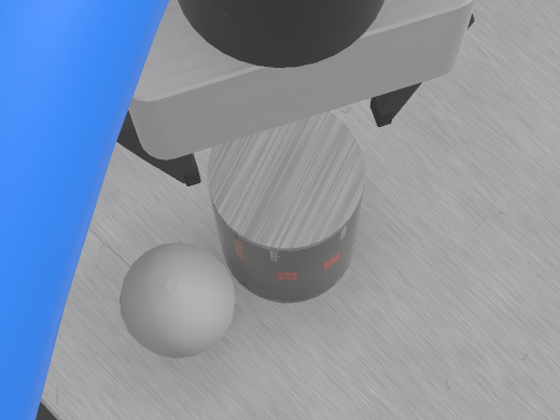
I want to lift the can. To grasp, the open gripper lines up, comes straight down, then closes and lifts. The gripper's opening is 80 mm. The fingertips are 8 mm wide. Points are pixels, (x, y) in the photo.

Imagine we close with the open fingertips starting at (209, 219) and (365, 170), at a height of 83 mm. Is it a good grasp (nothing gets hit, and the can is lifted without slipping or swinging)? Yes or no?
Yes
